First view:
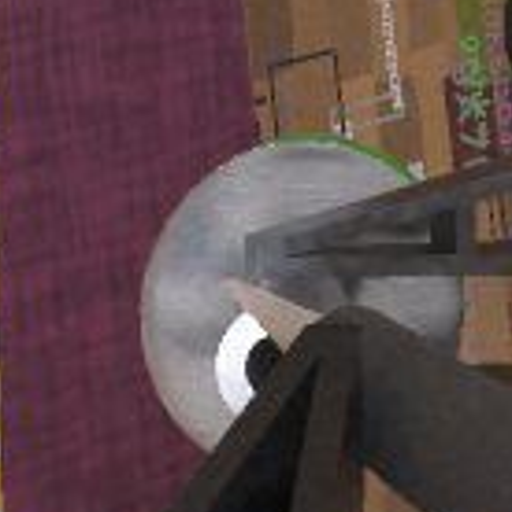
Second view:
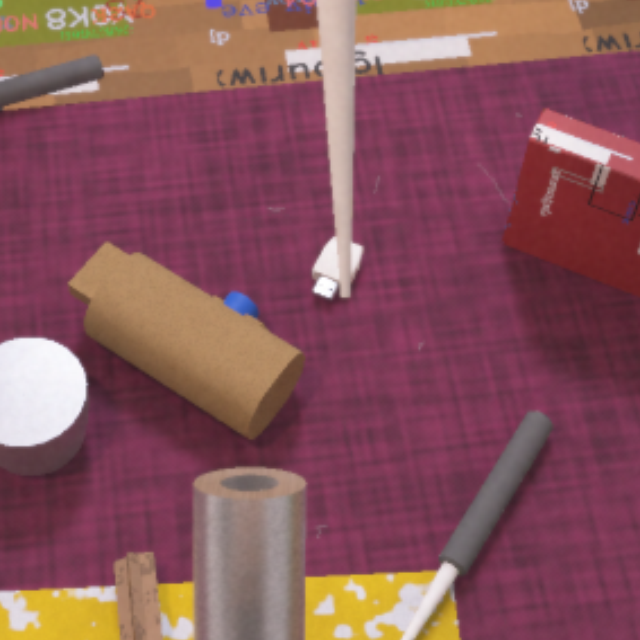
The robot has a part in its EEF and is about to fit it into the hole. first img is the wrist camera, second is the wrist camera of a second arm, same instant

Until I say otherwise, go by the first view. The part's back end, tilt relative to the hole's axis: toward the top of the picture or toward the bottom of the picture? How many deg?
Down, 2°
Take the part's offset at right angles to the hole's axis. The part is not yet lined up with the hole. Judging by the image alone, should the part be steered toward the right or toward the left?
Toward the right
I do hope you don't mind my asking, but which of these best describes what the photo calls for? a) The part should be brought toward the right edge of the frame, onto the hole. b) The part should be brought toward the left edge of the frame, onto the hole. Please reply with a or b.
a
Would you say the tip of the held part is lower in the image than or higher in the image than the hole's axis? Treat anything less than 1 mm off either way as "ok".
Higher
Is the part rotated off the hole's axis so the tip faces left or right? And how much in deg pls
Left, 16°
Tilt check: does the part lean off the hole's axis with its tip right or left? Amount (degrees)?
Left, 16°
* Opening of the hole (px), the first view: x=275, y=366
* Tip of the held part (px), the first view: x=226, y=281
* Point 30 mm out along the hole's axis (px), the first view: x=257, y=405
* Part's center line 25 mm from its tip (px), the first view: x=277, y=317
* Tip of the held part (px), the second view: x=345, y=295
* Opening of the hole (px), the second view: x=250, y=482
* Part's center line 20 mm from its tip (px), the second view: x=340, y=134
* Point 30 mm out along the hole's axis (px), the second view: x=251, y=226
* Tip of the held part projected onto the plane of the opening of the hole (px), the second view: x=344, y=474
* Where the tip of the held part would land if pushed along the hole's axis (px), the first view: x=241, y=262
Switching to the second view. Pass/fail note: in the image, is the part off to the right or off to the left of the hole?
Off to the right
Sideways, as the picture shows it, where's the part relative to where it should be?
Too far right
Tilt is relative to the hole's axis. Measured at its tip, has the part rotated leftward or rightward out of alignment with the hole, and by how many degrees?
Rightward, 3°
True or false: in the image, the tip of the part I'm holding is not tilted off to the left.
True
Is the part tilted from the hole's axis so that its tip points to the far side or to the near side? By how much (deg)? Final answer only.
Far side, 16°
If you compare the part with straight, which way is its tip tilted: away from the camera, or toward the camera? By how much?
Away from the camera, 16 degrees
